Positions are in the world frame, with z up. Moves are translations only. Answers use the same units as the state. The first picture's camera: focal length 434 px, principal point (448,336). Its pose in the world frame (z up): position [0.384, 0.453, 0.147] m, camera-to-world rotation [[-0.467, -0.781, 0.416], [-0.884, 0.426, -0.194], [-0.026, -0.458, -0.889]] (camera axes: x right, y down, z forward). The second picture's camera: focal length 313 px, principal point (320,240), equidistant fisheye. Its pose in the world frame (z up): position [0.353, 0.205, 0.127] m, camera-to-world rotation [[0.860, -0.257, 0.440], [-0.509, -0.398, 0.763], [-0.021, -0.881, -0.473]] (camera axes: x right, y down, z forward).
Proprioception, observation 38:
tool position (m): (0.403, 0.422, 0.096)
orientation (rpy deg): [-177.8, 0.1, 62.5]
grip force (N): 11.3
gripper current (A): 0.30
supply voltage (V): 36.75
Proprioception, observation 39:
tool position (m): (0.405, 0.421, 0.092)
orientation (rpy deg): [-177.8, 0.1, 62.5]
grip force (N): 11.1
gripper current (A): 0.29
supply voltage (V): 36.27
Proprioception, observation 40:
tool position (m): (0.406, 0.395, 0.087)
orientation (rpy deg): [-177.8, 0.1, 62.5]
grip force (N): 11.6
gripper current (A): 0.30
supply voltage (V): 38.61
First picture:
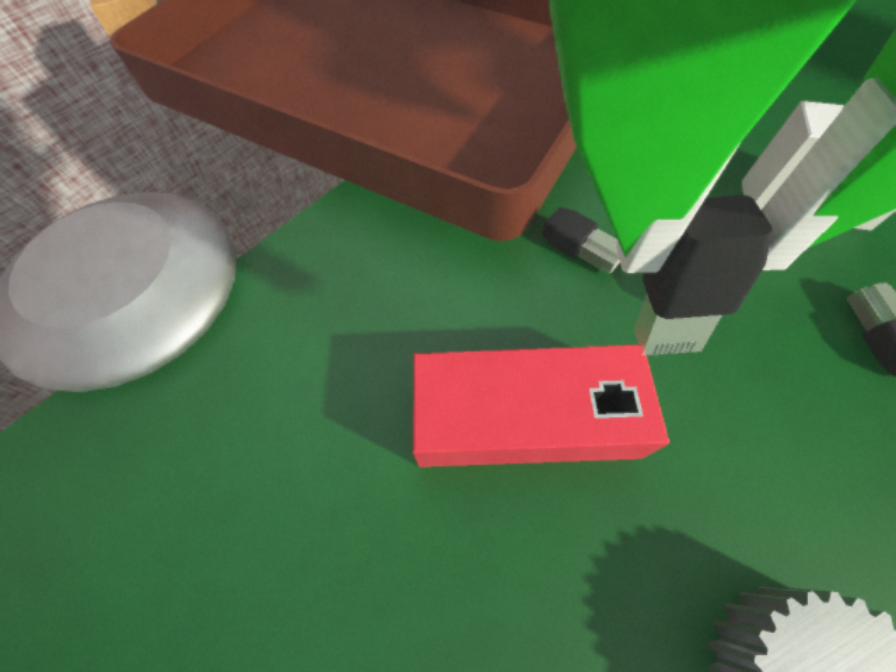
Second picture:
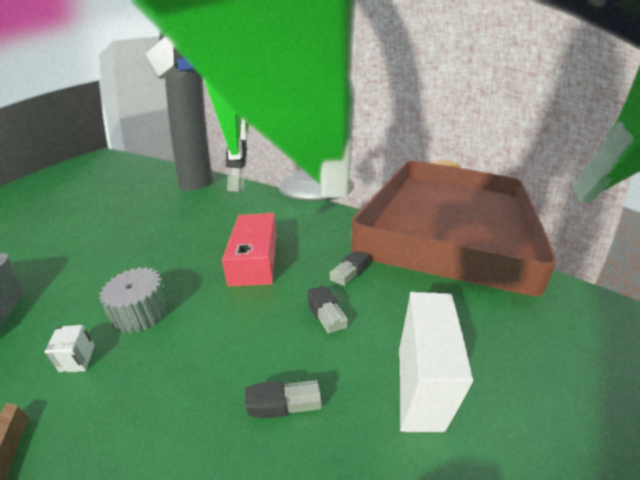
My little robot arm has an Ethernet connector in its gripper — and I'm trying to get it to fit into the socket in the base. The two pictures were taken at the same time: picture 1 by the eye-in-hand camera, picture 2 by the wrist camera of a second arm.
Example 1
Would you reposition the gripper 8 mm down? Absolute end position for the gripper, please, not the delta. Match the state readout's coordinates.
(0.406, 0.395, 0.079)
